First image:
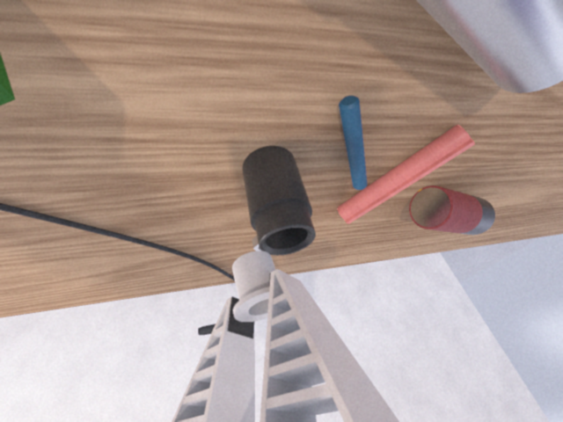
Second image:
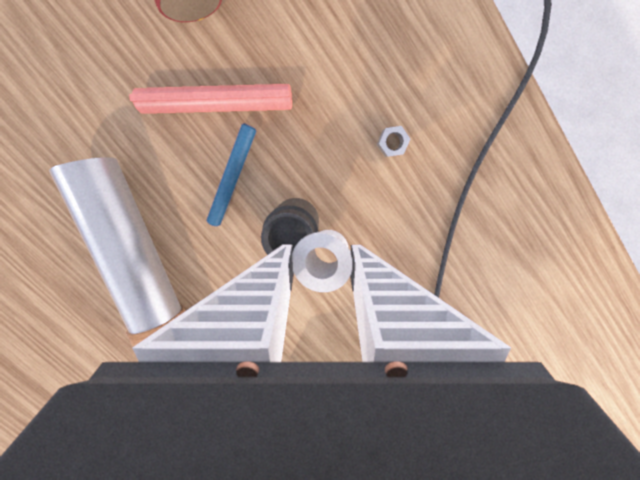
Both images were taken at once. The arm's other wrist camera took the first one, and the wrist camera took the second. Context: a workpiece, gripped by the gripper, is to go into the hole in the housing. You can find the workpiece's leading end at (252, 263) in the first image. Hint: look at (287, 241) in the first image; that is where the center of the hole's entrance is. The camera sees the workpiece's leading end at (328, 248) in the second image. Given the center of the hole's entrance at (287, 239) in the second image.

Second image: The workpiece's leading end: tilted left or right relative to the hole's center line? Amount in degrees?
Right, 9.5°

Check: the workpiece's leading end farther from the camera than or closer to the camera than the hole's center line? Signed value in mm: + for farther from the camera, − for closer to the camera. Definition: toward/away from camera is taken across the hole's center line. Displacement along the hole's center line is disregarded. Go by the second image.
+1

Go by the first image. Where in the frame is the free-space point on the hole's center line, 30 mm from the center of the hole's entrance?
(304, 309)

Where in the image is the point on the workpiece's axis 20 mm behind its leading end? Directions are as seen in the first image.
(263, 302)

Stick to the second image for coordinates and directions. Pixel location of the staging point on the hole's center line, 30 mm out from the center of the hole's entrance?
(278, 259)

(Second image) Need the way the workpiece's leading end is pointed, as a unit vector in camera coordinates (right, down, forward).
[0.17, -0.24, 0.96]

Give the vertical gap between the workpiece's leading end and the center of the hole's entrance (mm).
2 mm

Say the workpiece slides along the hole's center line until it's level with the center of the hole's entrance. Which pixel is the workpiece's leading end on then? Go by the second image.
(328, 247)

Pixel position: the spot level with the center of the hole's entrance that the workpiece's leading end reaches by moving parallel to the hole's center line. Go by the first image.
(251, 260)
